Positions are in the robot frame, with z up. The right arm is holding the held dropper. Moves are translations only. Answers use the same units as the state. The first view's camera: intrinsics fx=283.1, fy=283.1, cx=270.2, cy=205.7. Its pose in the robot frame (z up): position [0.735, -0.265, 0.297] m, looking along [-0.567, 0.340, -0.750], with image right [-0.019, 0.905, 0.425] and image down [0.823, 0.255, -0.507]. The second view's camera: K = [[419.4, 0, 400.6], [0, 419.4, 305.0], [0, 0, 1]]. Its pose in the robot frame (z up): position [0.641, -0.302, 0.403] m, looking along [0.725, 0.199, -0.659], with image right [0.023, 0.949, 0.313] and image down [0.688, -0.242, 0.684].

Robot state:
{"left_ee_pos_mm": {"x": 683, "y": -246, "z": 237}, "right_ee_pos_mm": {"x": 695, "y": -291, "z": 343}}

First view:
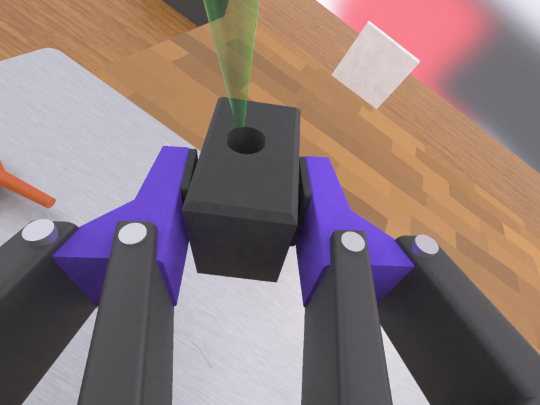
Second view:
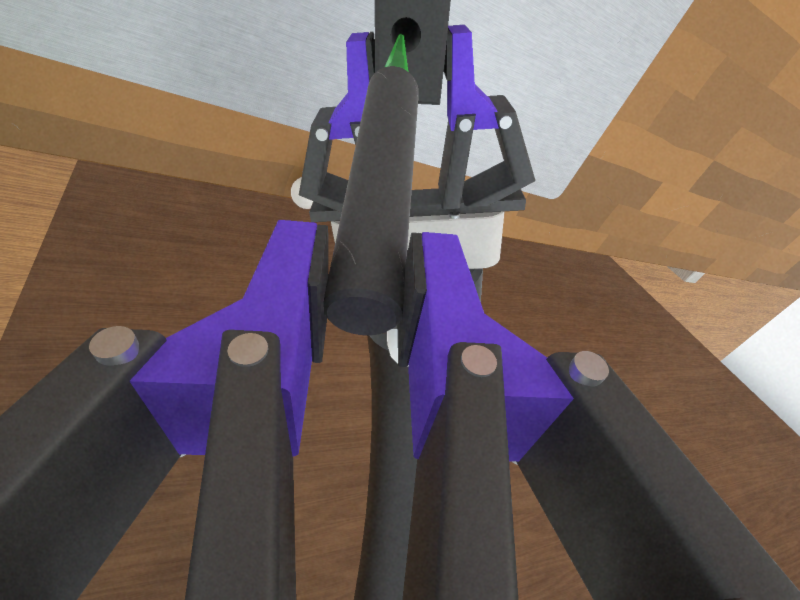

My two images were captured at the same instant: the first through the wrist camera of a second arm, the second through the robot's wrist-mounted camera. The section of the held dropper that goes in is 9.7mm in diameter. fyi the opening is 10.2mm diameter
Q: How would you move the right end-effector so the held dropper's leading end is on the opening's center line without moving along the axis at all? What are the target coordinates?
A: {"x": 695, "y": -289, "z": 344}

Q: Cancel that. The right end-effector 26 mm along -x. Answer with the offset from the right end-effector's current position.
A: {"x": -26, "y": 0, "z": 0}
